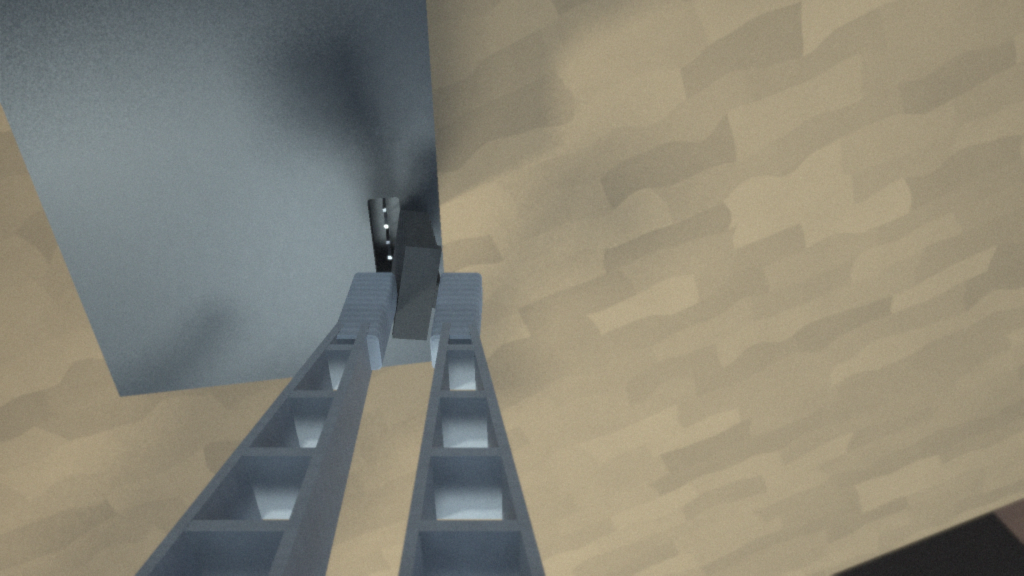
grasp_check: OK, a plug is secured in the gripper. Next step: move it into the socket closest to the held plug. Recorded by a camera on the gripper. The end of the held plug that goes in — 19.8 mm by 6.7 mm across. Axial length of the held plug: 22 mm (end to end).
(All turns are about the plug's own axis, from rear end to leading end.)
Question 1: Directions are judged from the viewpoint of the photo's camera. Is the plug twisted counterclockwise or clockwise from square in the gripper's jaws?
clockwise
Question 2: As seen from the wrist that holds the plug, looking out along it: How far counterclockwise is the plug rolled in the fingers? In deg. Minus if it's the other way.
-11.6
